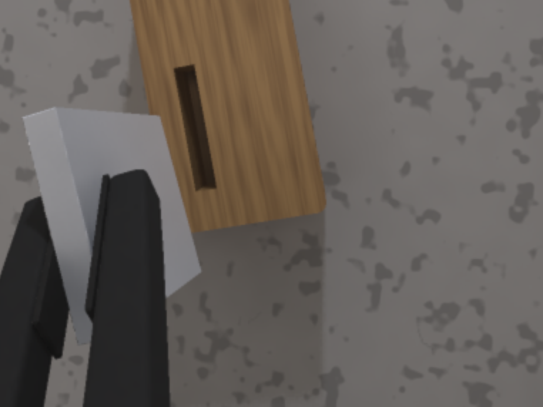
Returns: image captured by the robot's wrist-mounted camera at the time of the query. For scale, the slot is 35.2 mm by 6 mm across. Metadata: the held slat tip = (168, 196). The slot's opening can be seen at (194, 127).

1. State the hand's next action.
Swing the held slat's tail end 5° right, pivoting on its leading end. Twist it 6° clockwise, as seen from its tail end. Shift the held slat 1.3 mm left and 13.8 mm toward the top of the picture. Then slide it straight in.
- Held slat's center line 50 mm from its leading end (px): (81, 220)
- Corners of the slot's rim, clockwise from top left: (173, 68), (194, 64), (216, 188), (195, 192)
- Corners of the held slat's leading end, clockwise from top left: (136, 123), (159, 115), (201, 271), (176, 277)
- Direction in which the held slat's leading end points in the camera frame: [0.25, 0.06, 0.97]
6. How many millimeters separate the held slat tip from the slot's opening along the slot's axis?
Can't tell exactly when looking along the axis: roughly 29 to 52 mm. A look from the side would help.
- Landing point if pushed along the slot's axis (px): (199, 177)
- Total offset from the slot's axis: 13.9 mm
